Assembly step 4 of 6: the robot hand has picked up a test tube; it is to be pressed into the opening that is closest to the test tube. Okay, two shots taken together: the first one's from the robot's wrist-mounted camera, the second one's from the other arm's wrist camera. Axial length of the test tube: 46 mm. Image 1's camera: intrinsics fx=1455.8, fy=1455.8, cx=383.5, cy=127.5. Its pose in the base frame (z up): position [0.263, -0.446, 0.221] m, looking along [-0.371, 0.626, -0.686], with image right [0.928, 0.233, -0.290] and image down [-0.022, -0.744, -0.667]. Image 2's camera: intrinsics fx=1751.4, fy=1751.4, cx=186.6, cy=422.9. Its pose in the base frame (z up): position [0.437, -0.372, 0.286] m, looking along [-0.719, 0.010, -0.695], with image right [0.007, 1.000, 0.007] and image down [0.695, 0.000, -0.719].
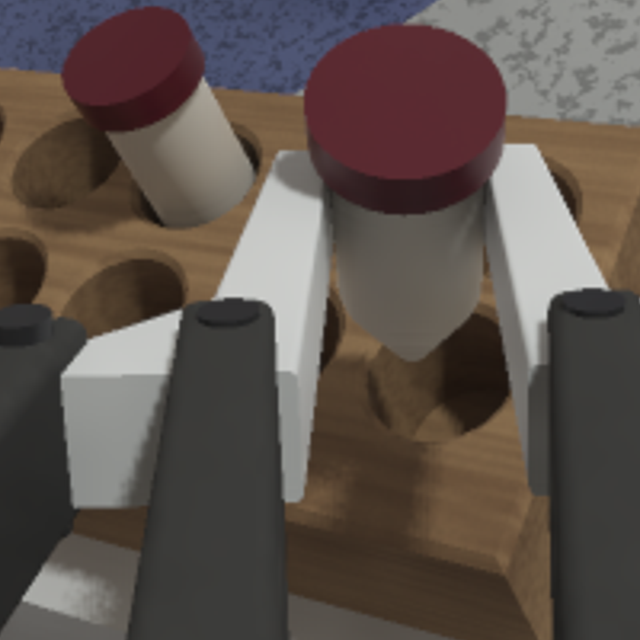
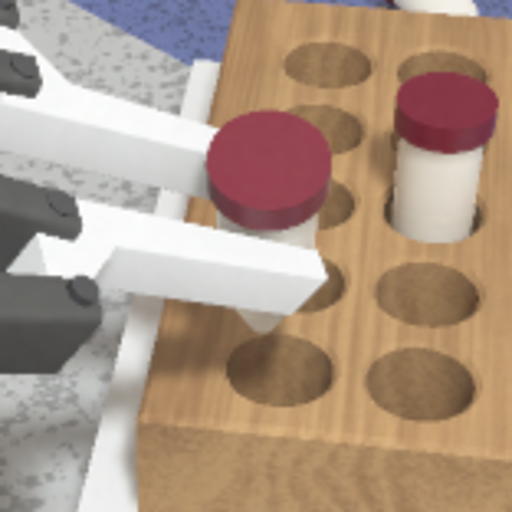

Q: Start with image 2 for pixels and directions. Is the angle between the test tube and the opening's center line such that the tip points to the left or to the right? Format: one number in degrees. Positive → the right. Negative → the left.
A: 0
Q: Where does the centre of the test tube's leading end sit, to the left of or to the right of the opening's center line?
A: left
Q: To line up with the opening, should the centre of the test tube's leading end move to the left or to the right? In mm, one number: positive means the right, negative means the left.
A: 3.6
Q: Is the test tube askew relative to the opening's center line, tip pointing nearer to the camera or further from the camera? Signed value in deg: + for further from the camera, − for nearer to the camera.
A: 16
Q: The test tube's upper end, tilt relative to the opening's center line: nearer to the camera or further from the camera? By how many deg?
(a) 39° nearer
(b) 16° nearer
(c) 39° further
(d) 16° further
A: b
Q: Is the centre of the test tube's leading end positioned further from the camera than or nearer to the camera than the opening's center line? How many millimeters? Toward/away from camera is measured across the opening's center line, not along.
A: nearer, 0.5 mm
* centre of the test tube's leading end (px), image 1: (412, 346)
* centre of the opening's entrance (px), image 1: (438, 368)
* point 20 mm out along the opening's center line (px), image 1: (393, 274)
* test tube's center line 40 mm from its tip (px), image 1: (406, 140)
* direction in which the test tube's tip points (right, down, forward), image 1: [0.03, 0.63, 0.78]
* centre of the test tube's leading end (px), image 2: (262, 323)
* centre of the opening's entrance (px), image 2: (279, 365)
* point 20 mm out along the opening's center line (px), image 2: (285, 280)
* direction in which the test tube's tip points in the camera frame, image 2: [0.02, 0.50, 0.87]
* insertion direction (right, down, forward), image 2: [-0.01, 0.72, 0.70]
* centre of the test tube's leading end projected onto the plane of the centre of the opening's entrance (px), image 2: (260, 366)
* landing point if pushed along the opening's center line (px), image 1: (434, 392)
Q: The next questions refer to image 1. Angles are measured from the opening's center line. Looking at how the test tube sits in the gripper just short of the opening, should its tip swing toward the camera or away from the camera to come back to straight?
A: Its tip should swing 10° toward the camera.
